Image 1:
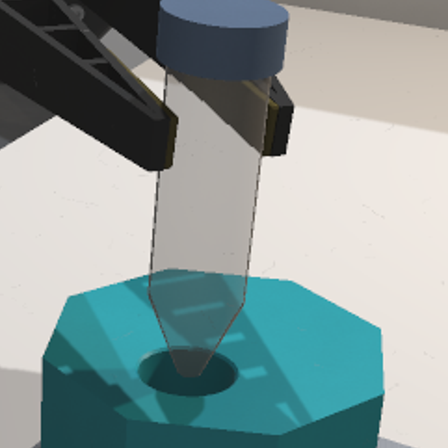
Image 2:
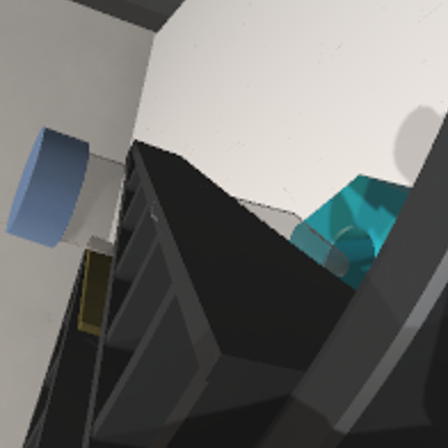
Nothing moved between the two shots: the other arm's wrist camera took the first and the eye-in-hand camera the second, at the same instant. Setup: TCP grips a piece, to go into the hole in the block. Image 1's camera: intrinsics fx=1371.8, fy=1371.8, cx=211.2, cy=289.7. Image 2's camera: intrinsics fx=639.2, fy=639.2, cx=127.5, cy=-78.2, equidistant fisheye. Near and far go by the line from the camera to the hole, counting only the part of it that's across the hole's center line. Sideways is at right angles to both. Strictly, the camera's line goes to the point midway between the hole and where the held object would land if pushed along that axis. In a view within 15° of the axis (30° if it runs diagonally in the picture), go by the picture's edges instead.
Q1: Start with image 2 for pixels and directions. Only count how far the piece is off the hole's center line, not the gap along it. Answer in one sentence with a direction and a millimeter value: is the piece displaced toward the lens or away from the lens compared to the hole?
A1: It is displaced 0.9 mm away from the lens.

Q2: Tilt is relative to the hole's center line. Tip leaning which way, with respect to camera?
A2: Toward the camera.

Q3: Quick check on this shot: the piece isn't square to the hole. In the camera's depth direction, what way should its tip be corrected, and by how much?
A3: Away from the camera, 2.0°
